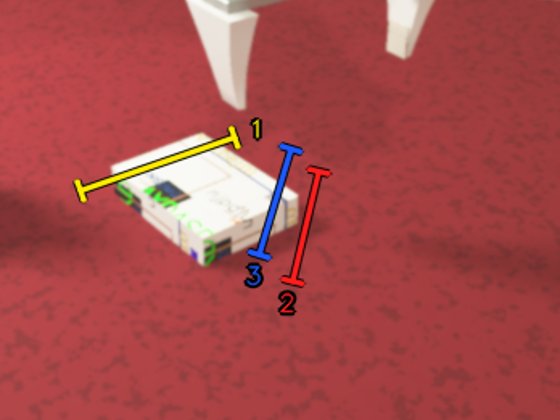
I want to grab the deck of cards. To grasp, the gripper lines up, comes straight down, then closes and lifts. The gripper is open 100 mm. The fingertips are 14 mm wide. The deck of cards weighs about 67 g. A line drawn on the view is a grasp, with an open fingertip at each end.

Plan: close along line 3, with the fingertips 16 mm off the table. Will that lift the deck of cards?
No.
